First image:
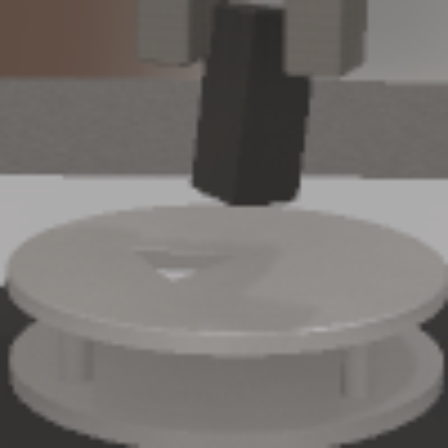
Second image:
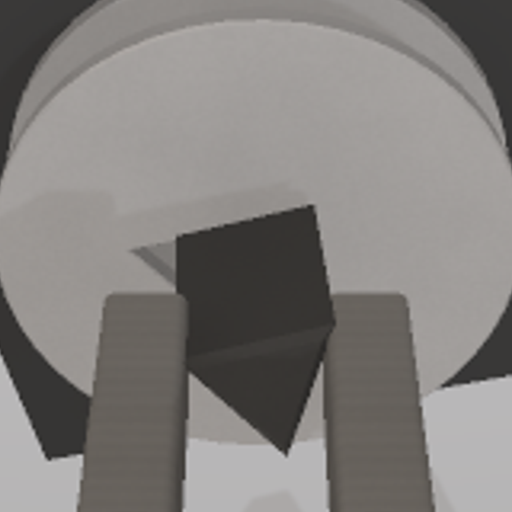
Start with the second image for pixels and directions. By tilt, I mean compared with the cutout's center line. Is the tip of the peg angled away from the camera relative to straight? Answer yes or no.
yes

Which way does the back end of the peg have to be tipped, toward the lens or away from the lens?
Away from the lens

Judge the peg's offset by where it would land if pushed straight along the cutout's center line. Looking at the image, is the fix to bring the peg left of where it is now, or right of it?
The fix is to bring it left.

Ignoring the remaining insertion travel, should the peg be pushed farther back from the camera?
Yes.

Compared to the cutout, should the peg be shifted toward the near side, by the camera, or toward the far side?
Toward the far side, 9.0 mm.

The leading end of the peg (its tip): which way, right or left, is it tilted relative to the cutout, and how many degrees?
Left, 2°

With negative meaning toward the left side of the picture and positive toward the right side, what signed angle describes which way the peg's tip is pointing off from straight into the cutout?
-2°
